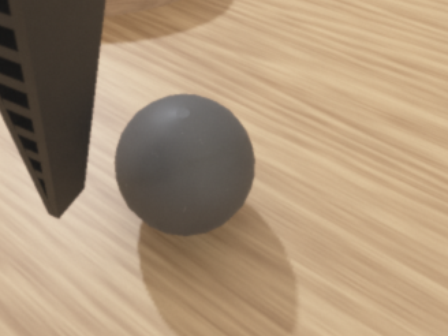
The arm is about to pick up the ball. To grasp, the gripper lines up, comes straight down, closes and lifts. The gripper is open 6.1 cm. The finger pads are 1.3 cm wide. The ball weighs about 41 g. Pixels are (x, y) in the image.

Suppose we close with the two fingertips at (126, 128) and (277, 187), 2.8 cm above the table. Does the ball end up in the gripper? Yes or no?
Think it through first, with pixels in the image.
Way in: clear.
The fingers overlap it by 2.3 cm from their tips.
Width at the pads: 4.9 cm
Once gripped, the pads press on it about 10° from head-on.
Weight: about 41 g
Center of mass: (184, 163), 0.3 cm horizontally from the middle of where it's gripped
The pads can hold that.
Answer: Yes
